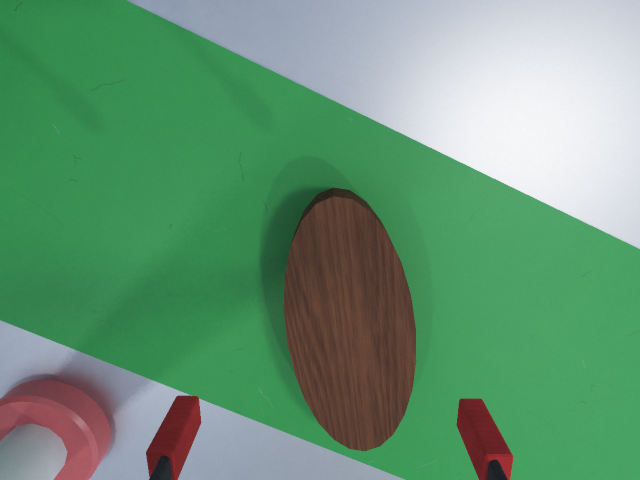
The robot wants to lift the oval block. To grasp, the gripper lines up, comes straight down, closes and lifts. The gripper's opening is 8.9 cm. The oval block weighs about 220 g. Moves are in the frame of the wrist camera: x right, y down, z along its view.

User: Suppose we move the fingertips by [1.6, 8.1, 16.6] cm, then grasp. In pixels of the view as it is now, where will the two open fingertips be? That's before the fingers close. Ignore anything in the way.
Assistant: [285, 429] and [405, 431]

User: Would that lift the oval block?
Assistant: No.

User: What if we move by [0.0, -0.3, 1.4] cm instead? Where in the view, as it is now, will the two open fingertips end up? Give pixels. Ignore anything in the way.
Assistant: [210, 388] and [445, 390]

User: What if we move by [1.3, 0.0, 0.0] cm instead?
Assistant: [238, 409] and [495, 412]

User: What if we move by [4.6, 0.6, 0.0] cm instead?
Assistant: [332, 425] and [590, 428]

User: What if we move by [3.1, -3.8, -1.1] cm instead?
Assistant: [288, 304] and [566, 305]

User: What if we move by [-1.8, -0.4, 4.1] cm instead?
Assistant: [185, 363] and [385, 364]

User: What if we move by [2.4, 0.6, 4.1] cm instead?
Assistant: [280, 386] and [482, 387]

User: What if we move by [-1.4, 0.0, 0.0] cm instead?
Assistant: [160, 410] and [417, 412]
